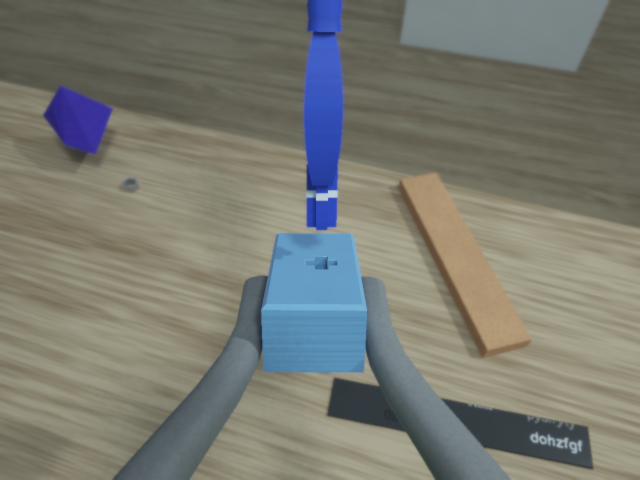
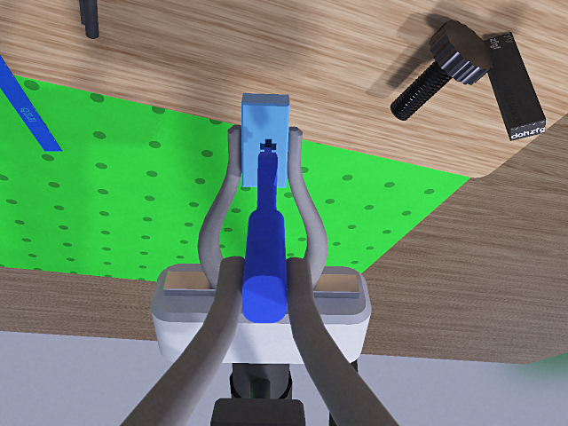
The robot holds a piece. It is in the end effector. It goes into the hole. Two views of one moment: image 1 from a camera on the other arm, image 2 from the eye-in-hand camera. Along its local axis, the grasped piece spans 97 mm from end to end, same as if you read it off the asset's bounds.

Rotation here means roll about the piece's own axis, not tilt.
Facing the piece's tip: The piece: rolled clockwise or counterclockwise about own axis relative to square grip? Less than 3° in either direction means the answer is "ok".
ok

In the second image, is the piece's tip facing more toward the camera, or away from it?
Away

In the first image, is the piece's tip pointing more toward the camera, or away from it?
Away
